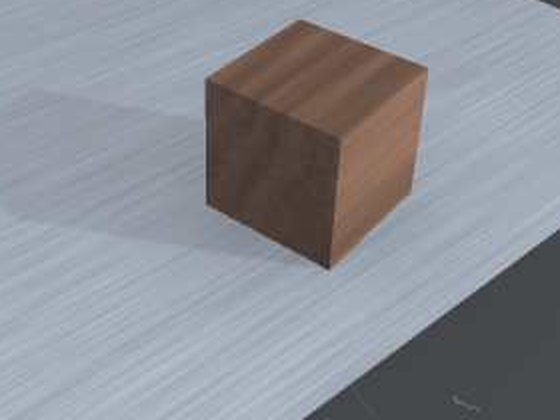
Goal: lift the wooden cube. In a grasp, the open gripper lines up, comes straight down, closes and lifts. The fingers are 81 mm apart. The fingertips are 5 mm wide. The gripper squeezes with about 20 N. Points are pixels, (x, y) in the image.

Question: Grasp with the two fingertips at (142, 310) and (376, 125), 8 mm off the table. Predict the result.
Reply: It's held firmly, and lifts cleanly.
